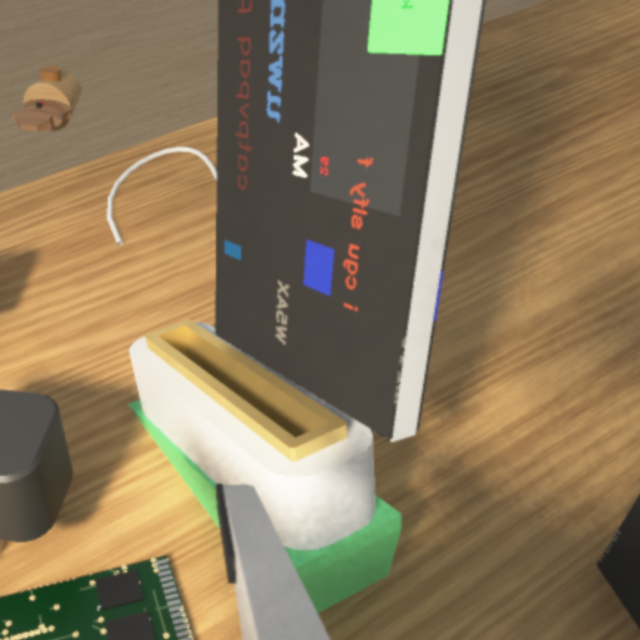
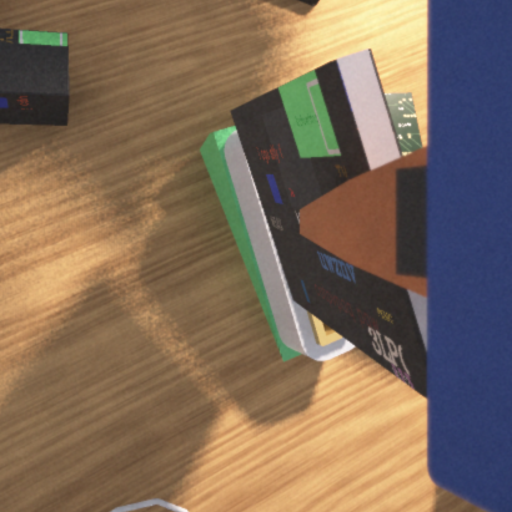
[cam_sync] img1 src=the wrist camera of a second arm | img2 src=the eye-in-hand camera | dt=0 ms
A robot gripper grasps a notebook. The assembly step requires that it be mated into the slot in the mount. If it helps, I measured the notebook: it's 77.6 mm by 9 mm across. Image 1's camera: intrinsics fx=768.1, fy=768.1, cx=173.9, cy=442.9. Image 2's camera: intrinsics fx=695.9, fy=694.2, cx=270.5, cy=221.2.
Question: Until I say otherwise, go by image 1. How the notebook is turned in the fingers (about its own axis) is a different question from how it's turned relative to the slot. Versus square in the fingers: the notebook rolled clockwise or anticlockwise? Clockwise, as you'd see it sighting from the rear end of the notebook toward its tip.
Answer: Anticlockwise

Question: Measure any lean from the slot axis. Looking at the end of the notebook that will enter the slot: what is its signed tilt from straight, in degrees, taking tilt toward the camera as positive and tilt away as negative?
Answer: 5°

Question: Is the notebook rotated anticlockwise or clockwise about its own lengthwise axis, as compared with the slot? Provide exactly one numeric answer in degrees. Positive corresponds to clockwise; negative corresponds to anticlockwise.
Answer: -2

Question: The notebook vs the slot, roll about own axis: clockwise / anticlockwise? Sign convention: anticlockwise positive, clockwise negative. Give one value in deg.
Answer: 2

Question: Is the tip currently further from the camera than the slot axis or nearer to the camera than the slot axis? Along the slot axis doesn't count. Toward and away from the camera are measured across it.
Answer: Nearer

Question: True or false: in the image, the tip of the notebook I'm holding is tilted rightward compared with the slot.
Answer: False

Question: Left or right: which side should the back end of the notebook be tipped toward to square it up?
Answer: Left

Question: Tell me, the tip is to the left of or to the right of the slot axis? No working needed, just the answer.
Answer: Right

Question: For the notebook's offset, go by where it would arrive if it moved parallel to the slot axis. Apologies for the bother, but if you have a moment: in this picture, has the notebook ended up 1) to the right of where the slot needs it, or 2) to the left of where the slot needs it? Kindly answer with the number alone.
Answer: 1
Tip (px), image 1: (302, 378)
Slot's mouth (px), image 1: (231, 373)
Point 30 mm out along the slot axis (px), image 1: (216, 275)
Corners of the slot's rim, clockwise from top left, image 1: (157, 335), (184, 325), (328, 422), (295, 437)
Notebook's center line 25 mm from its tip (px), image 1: (309, 288)
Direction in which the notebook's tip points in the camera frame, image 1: [0.02, 0.87, 0.49]
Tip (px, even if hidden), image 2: (272, 203)
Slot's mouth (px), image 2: (310, 240)
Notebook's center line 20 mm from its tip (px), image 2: (285, 206)
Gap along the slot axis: 1.5 mm
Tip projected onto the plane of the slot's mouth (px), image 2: (271, 203)
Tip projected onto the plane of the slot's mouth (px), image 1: (303, 383)

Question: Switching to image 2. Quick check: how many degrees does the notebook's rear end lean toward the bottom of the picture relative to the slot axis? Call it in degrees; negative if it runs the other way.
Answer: 4

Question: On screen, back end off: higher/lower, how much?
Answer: Lower, 4°
